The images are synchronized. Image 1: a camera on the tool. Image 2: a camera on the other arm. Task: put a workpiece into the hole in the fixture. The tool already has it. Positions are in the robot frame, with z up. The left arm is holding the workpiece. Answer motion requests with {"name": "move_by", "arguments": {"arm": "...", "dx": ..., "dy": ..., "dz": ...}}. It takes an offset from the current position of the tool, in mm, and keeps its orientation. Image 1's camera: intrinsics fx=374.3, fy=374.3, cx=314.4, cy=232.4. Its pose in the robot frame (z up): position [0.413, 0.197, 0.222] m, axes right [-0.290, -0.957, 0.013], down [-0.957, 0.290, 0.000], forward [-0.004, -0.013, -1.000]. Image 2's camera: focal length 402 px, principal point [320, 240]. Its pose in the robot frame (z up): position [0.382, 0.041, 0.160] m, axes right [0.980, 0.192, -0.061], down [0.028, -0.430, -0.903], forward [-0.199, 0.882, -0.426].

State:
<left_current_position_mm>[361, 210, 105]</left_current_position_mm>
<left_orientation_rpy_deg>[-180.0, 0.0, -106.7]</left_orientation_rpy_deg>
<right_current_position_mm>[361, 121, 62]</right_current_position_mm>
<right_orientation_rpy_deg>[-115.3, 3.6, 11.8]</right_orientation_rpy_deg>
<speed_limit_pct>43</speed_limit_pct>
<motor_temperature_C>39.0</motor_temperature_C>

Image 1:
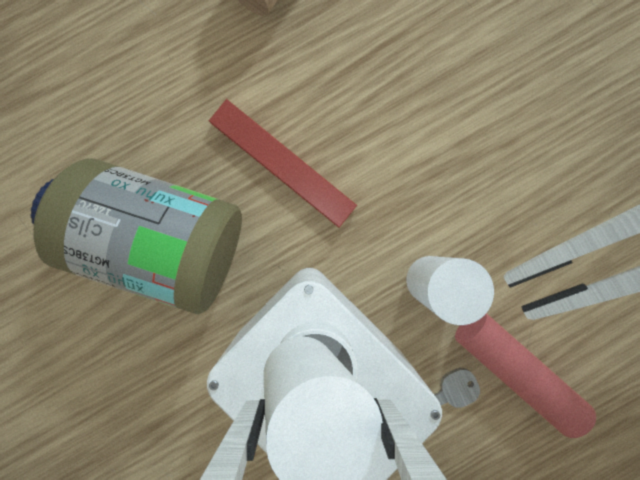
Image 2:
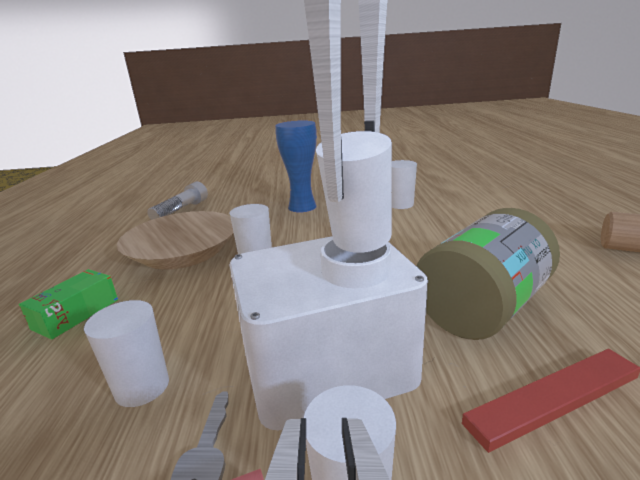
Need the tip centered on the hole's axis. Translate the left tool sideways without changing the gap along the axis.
{"name": "move_by", "arguments": {"arm": "left", "dx": -3, "dy": -5, "dz": 0}}
